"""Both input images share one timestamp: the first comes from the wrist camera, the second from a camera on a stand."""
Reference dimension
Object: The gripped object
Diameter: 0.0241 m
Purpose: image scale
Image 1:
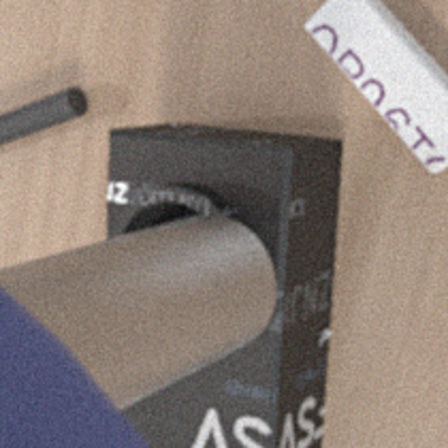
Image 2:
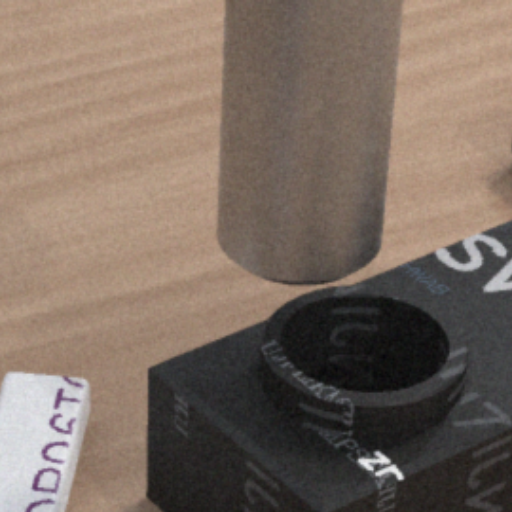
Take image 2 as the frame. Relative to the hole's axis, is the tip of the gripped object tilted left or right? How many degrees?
0°

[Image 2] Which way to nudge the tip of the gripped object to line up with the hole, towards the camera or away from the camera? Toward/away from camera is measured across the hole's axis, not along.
Towards

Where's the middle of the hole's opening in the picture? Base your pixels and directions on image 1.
(171, 264)

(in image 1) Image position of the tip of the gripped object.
(219, 280)

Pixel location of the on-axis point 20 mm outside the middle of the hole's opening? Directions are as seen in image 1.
(110, 284)

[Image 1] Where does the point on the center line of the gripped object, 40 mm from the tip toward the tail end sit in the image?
(83, 333)

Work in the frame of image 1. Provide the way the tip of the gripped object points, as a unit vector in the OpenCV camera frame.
[0.41, -0.18, 0.90]

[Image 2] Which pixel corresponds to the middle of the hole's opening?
(364, 341)

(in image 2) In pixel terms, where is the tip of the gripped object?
(298, 247)

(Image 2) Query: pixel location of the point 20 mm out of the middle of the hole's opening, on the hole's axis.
(375, 224)

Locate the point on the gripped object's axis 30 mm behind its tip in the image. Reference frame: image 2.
(310, 63)

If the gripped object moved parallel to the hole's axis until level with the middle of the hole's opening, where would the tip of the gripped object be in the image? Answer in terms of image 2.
(295, 293)

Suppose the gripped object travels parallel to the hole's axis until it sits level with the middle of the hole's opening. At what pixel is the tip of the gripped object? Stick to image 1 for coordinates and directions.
(242, 272)
